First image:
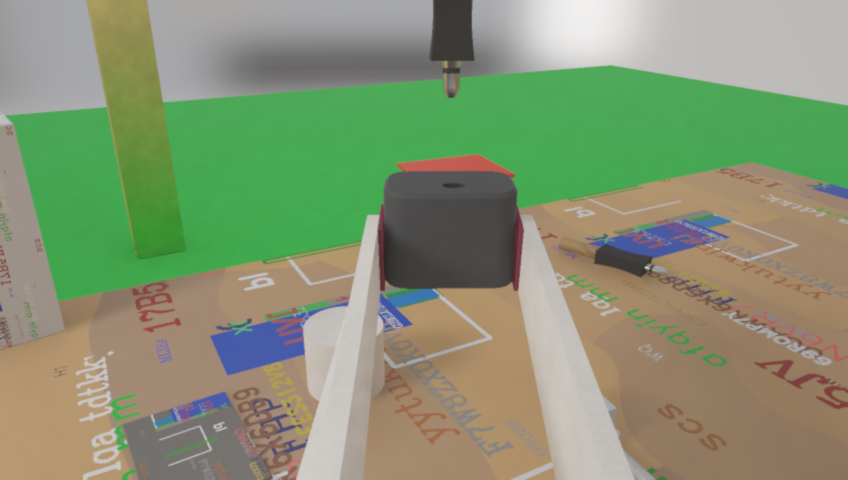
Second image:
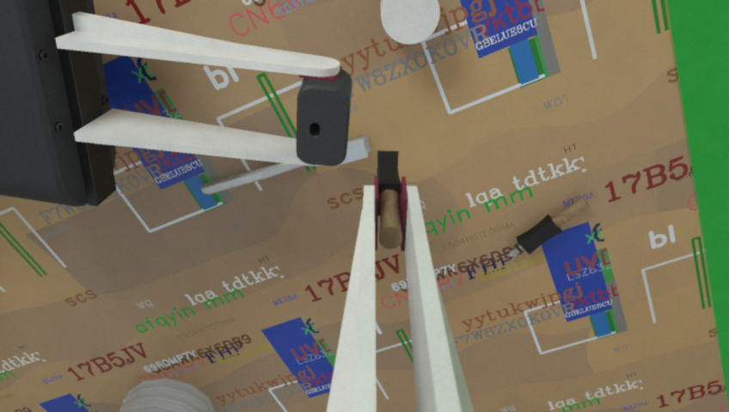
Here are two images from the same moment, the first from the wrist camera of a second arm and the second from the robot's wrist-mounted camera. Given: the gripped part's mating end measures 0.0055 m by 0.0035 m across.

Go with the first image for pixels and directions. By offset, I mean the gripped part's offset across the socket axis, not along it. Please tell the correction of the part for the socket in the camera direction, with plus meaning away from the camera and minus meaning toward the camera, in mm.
-32 mm
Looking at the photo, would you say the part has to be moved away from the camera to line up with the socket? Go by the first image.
No
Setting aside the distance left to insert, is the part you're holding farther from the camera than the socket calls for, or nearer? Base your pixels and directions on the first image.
Farther
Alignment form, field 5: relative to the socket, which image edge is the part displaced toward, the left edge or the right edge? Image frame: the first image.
Left edge
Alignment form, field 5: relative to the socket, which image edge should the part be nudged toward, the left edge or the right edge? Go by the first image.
Right edge
